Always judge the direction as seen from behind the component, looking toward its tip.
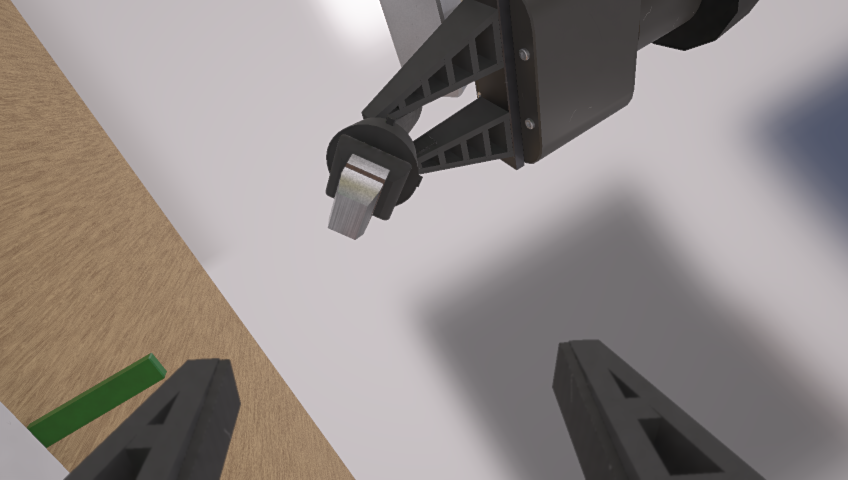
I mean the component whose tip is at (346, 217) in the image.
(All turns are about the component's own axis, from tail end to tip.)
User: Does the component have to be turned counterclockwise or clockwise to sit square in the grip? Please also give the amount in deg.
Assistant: 30 degrees clockwise
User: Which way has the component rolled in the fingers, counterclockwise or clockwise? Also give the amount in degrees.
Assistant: 30 degrees counterclockwise
